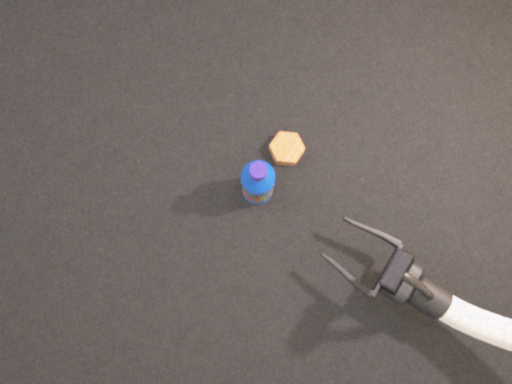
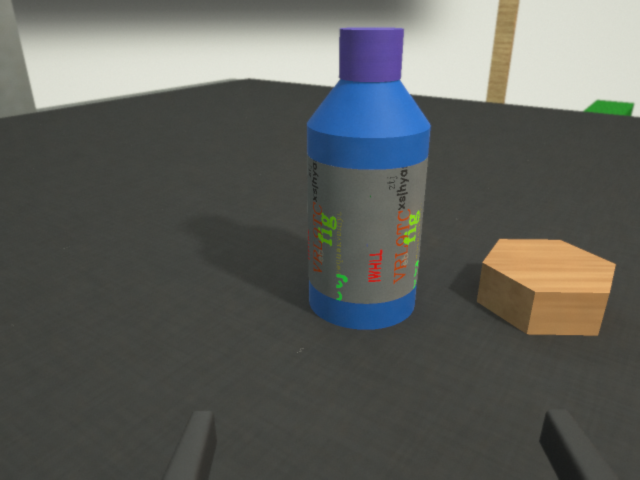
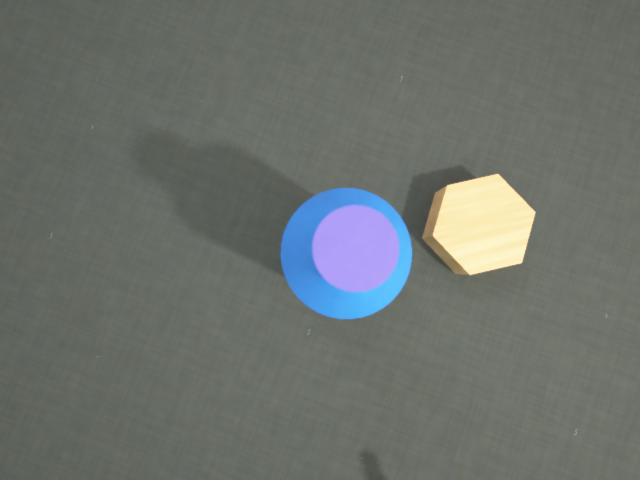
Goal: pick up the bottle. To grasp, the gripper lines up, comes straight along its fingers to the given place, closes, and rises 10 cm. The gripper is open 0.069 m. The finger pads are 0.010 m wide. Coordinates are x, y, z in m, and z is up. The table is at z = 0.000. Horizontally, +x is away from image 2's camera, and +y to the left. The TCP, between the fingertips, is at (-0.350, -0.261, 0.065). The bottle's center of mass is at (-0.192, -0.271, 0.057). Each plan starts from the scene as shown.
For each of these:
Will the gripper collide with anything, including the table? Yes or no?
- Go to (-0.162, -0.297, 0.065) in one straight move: Yes
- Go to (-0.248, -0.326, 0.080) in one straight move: No
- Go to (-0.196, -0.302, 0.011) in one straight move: Yes
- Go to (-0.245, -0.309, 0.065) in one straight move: No
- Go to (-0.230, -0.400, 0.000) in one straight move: Yes
